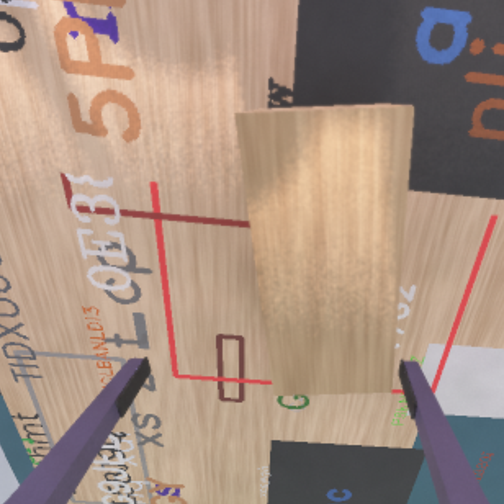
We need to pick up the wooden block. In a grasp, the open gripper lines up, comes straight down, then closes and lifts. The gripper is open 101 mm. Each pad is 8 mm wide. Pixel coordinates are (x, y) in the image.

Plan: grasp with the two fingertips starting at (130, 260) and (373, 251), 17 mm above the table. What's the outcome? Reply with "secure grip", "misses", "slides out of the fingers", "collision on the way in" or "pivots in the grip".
collision on the way in
